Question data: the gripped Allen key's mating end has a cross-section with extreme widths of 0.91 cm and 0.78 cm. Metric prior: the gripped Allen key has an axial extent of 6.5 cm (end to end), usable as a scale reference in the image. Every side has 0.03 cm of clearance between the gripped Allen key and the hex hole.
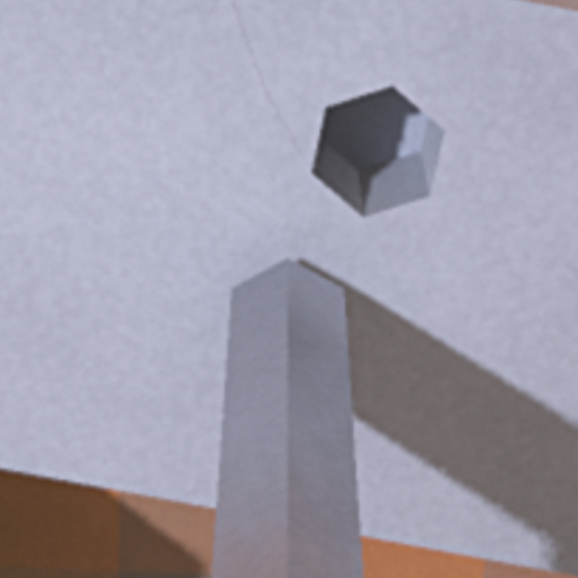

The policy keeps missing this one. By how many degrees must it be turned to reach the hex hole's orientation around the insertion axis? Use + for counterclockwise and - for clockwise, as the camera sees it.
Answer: -11.5°
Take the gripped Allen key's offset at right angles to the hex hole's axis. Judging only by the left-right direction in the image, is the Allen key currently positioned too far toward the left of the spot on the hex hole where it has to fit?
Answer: Yes
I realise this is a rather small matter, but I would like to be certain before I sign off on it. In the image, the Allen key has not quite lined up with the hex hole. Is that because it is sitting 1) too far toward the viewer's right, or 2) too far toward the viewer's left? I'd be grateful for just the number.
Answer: 2
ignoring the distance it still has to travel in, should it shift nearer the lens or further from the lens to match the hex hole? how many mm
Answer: nearer the lens, 11.3 mm
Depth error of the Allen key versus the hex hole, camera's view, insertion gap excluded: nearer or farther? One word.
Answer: farther
